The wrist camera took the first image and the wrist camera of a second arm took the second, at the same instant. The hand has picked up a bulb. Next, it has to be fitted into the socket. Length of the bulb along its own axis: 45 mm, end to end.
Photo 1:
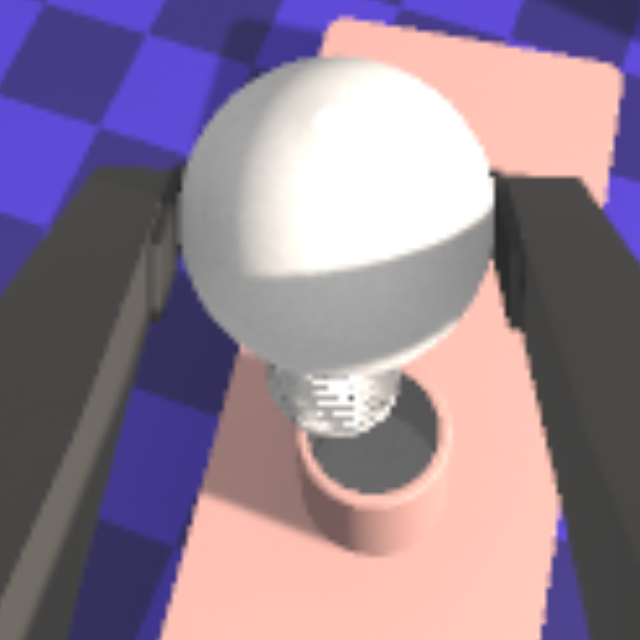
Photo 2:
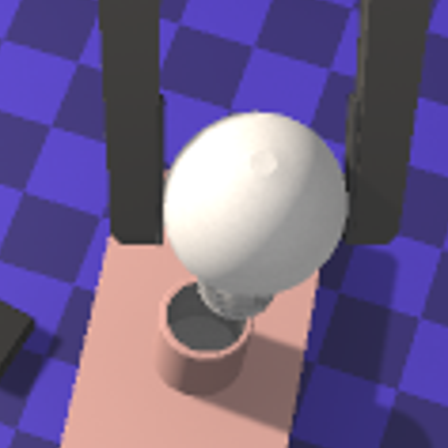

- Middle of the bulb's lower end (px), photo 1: [334, 378]
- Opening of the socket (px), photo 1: [373, 428]
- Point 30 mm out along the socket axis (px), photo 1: [370, 309]
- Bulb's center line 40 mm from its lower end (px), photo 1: [338, 158]
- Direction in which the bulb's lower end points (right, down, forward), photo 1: [0.00, 0.68, 0.74]
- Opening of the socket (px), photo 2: [206, 316]
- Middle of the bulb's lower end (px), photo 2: [236, 284]
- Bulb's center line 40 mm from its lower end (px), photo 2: [259, 179]
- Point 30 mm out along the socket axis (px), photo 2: [225, 233]
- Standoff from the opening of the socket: 12.9 mm
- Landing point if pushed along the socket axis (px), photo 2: [228, 318]
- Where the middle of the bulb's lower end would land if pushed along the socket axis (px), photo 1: [337, 425]
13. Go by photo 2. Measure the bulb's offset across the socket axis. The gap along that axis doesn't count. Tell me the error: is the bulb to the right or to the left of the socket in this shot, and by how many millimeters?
To the right, 3.9 millimeters
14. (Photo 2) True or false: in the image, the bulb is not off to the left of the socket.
True
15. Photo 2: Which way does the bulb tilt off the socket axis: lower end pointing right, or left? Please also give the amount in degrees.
Right, 0.9°
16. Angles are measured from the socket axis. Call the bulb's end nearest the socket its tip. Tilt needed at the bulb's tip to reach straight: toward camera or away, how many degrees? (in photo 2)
Toward, 4.9°
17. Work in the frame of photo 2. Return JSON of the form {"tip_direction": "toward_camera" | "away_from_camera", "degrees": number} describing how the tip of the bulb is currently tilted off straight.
{"tip_direction": "away_from_camera", "degrees": 4.9}
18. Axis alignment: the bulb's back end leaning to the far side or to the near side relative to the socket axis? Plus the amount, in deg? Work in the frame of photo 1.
Far side, 4.5°
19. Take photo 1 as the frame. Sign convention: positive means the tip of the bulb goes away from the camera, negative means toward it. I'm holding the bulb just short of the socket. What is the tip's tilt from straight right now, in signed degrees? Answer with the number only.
-4.5
